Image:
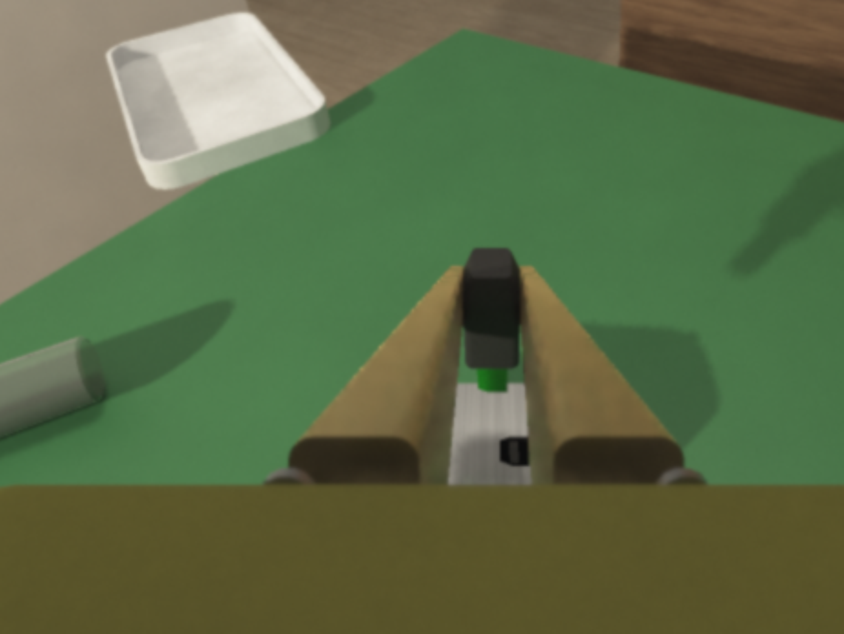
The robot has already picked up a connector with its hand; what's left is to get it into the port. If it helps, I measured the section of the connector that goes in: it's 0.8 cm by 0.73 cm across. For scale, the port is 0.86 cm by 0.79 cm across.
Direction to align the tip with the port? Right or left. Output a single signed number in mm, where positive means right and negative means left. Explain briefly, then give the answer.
Tip at (492, 380), port at (514, 450)
Gap along the axis ≈ 27.0 mm
Pushed straight in, it lands at (492, 444)
Its miss has a component of 21.3 px left
Scale that way ≈ 3.75 px/mm
Offset = 21.3 / 3.75 = 5.7 mm
Final answer: 5.7

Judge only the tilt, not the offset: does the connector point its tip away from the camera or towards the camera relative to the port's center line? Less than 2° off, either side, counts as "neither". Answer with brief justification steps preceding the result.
Tip at (492, 380)
30 mm back along its center line: (491, 291)
If it were straight, that would be at (492, 293)
The difference has a component of 2.4 px away from the camera
At about 3.32 px/mm, that's 2.4 / 3.32 = 0.7 mm
Its tail end leans asin(0.7 / 30) = 1° that way, so its tip points towards the camera
Final answer: neither

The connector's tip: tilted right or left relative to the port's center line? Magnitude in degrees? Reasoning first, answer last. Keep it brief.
Tip at (492, 380)
30 mm back along its center line: (491, 291)
If it were straight, that would be at (492, 293)
The difference has a component of 1.0 px left
At about 4.52 px/mm, that's 1.0 / 4.52 = 0.2 mm
Its tail end leans asin(0.2 / 30) = 0° that way
Final answer: 0°

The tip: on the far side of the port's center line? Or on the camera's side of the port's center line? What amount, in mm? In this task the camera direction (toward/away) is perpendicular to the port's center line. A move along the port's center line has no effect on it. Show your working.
Tip at (492, 380), port at (514, 450)
Gap along the axis ≈ 27.0 mm
Pushed straight in, it lands at (492, 444)
Its miss has a component of 6.3 px away from the camera
Scale that way ≈ 3.45 px/mm
Offset = 6.3 / 3.45 = 1.8 mm
Final answer: Far side, 1.8 mm
